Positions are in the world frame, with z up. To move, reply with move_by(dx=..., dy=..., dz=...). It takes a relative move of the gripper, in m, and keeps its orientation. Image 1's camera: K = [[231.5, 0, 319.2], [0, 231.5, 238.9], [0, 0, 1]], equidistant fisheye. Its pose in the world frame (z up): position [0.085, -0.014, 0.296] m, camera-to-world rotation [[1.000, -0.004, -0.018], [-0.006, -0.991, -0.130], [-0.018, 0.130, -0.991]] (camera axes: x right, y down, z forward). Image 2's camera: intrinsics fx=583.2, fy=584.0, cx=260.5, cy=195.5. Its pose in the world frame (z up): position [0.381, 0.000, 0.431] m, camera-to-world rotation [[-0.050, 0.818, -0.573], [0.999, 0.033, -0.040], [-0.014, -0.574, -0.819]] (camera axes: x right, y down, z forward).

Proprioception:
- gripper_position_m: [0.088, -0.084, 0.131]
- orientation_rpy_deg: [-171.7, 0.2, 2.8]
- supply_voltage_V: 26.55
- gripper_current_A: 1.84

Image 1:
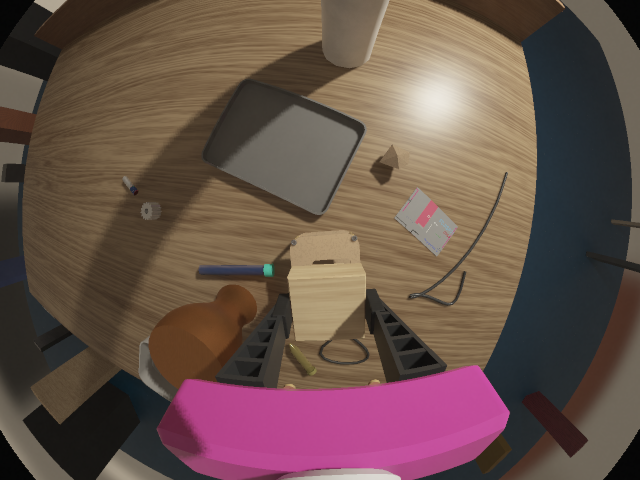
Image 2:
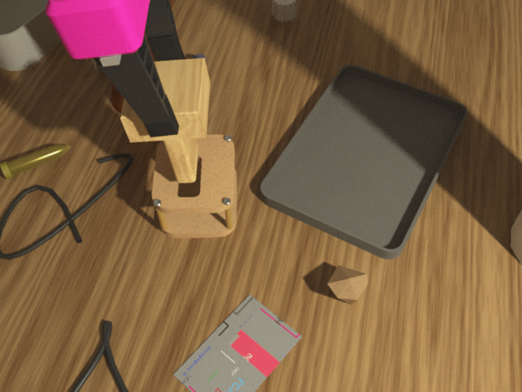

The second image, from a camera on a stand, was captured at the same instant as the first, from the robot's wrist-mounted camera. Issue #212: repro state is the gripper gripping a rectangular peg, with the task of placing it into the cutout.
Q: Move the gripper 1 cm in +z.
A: move_by(dx=0.000, dy=0.000, dz=0.010)

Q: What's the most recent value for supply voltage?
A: 26.55 V

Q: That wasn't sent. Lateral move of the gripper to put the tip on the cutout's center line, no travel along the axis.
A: move_by(dx=0.005, dy=0.001, dz=0.000)
